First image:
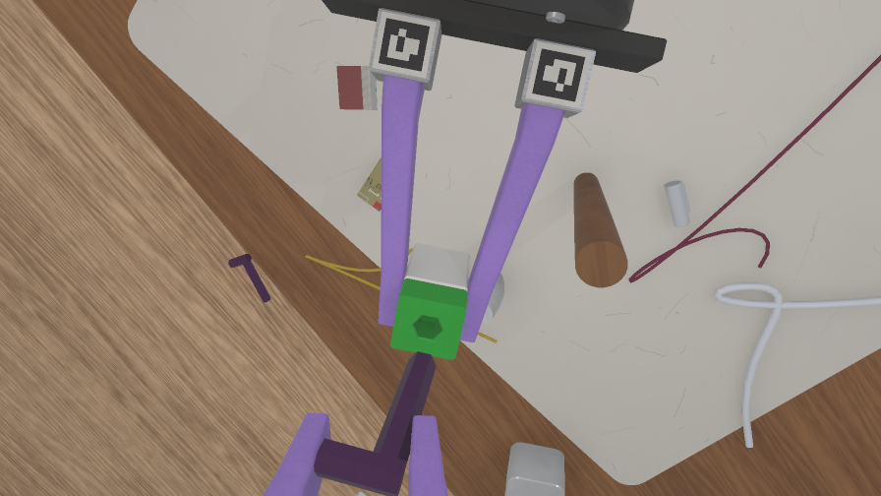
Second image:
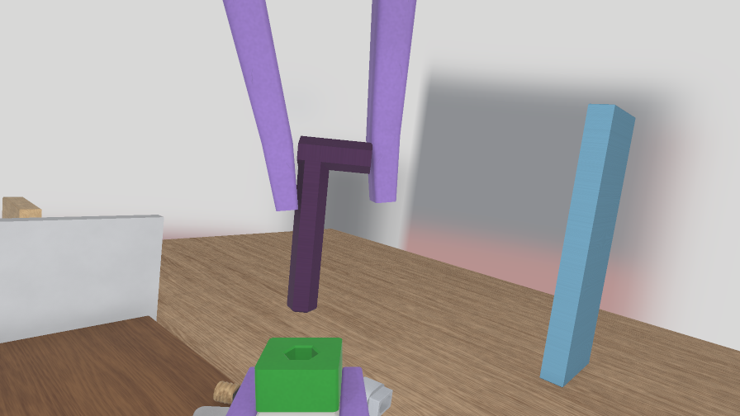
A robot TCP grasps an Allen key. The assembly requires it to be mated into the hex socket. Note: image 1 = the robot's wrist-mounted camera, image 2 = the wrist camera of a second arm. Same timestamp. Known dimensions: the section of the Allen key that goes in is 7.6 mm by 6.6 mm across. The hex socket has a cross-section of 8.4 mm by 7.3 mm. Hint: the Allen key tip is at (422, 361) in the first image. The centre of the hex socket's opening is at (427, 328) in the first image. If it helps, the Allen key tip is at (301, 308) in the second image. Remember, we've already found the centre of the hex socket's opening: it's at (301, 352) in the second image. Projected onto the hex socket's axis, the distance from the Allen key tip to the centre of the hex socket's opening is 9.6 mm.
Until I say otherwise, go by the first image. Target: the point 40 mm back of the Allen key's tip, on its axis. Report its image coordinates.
(382, 477)

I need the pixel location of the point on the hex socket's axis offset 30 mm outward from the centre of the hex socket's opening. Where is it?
(414, 399)

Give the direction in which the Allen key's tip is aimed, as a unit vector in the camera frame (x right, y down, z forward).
[0.18, -0.38, 0.91]

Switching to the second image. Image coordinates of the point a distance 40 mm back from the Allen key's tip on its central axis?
(315, 150)

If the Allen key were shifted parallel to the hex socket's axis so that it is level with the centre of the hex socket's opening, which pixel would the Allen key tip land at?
(302, 344)

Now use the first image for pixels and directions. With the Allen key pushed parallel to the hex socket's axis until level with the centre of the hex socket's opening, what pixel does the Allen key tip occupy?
(426, 341)

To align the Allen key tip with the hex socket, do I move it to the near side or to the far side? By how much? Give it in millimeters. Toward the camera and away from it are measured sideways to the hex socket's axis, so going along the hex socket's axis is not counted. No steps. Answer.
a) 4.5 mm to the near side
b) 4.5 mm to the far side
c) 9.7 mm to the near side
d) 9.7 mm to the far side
a

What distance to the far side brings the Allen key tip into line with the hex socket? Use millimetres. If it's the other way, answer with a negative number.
-4.5

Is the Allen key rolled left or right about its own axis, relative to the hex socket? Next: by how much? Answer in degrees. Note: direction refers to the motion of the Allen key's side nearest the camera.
0 deg

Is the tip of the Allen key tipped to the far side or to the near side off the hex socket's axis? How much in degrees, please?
0 deg

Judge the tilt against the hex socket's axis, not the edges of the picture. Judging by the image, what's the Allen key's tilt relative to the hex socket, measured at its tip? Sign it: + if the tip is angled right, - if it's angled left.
6°

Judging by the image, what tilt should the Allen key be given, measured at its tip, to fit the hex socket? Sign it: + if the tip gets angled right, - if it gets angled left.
-6°

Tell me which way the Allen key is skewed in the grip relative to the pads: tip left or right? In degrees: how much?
right, 9 deg
